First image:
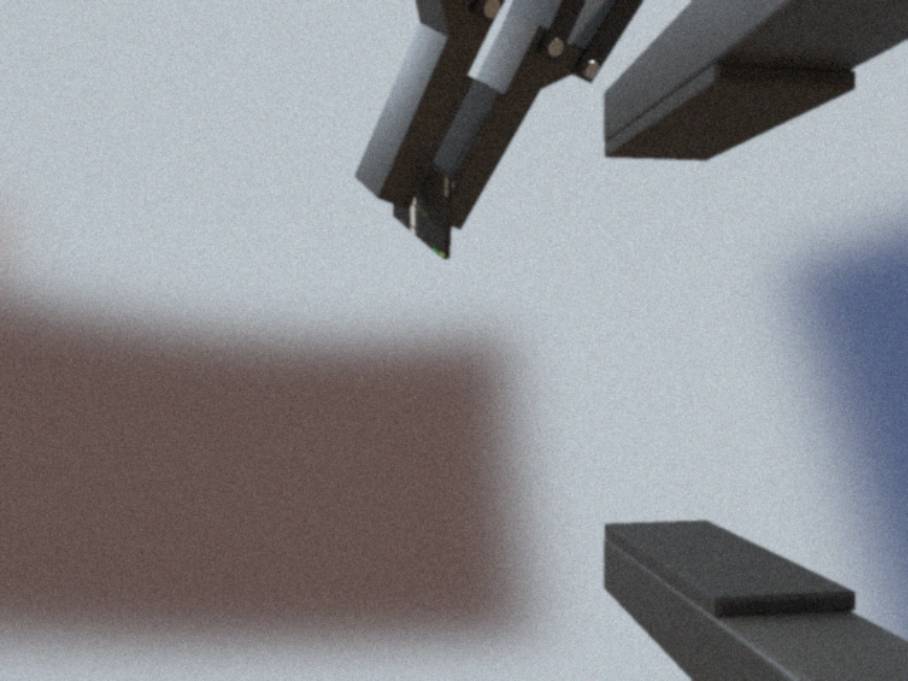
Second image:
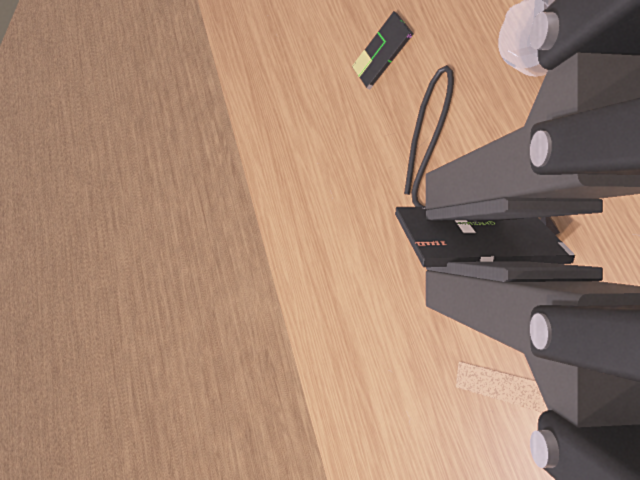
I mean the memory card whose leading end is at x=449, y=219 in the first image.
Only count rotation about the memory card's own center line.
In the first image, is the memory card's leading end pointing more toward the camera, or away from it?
Toward
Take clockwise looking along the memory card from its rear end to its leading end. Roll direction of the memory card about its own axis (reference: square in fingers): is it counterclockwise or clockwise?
Clockwise
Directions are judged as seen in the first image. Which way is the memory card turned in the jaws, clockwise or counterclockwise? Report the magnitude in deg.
28° counterclockwise
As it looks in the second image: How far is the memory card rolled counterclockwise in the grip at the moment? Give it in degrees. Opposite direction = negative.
-28
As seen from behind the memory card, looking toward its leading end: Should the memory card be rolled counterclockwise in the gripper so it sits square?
Yes
